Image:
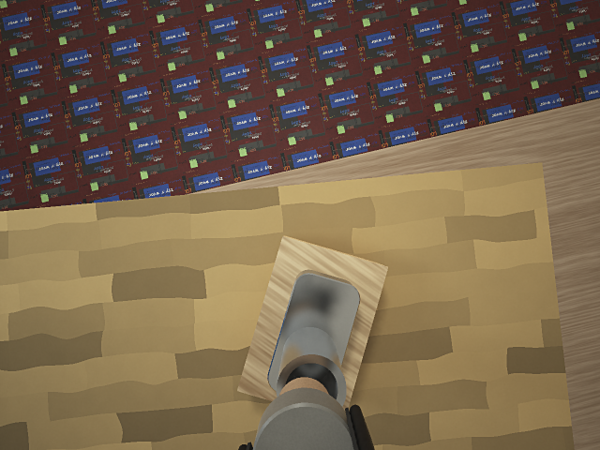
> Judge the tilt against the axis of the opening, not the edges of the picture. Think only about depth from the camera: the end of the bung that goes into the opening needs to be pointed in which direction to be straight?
Toward the camera
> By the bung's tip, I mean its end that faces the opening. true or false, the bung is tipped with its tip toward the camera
false
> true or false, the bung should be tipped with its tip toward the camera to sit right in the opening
true
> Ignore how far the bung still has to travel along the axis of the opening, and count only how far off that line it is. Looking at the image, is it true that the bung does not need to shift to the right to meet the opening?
No
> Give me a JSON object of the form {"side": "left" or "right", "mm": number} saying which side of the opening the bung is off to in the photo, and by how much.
{"side": "left", "mm": 4.5}
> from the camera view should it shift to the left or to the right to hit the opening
to the right
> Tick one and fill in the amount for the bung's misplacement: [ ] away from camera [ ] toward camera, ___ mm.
Away from camera, 1.8 mm
